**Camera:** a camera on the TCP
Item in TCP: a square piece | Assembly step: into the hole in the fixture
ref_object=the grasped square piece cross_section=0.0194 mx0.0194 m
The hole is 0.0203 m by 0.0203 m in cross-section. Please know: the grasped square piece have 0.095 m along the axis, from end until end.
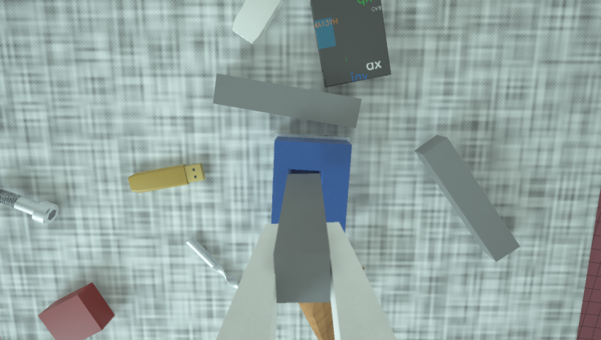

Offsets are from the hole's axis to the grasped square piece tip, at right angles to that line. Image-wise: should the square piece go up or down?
Down
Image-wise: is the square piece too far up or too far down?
Too far up
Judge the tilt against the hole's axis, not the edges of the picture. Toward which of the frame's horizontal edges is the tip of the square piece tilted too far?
Toward the top edge
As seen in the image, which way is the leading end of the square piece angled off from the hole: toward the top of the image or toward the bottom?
top
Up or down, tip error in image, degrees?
Up 5.2°
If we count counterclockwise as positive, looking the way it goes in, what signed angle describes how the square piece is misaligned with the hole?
4.5°
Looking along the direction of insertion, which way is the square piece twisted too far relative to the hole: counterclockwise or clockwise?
counterclockwise
